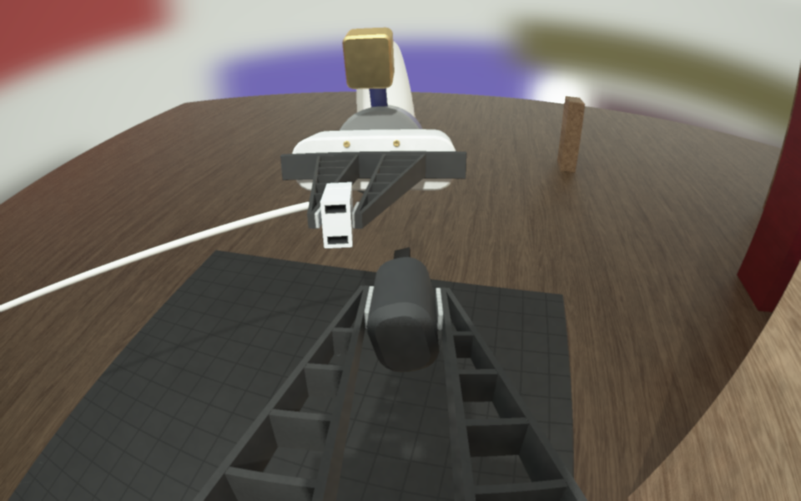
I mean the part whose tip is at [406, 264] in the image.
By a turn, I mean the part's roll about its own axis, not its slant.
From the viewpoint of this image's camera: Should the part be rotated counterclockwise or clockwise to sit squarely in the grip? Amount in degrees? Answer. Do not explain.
16° clockwise

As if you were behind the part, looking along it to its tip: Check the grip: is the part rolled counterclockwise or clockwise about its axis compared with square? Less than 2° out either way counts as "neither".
Counterclockwise

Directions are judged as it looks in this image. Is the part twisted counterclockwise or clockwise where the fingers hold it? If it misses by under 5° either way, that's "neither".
Counterclockwise
